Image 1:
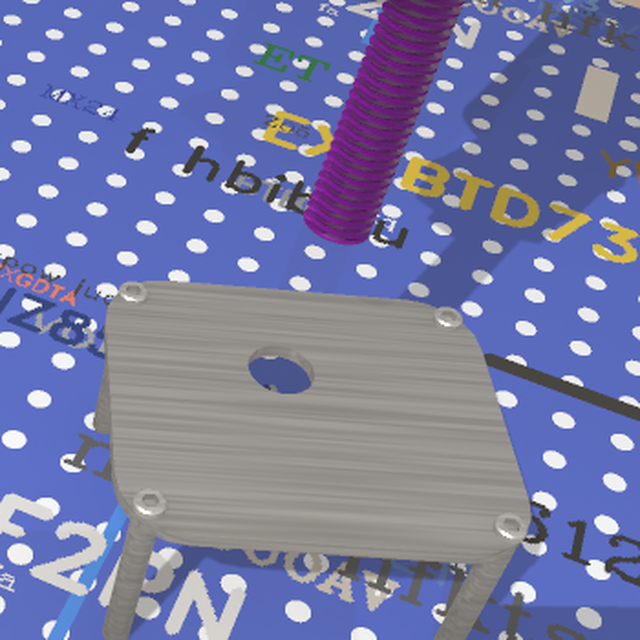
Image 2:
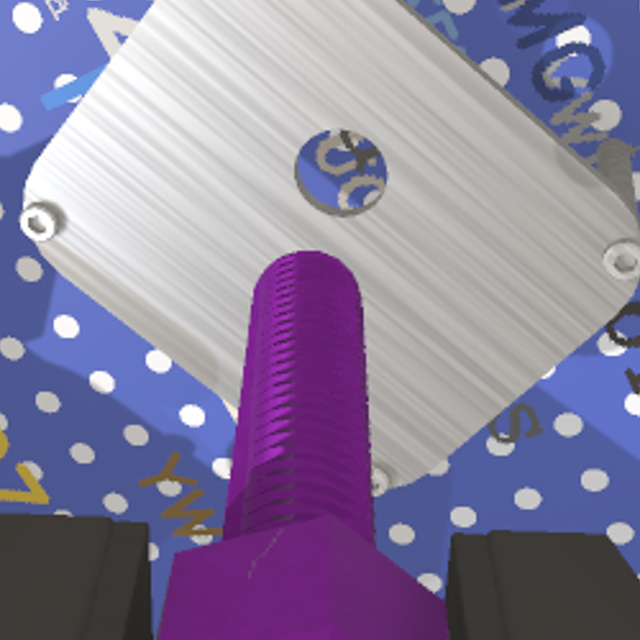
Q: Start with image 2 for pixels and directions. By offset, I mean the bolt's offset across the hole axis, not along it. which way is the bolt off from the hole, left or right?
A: right
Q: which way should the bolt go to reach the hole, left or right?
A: left
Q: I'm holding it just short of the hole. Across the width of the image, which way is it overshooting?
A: To the right.
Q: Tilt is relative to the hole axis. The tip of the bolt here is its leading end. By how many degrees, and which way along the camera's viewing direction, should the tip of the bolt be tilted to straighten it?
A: 5.5° toward the camera
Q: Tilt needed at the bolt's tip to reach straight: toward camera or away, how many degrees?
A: Toward, 5.5°
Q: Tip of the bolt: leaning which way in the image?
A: Left
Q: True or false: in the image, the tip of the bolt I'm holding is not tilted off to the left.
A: False
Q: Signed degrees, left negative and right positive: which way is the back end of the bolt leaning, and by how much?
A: +8.0°
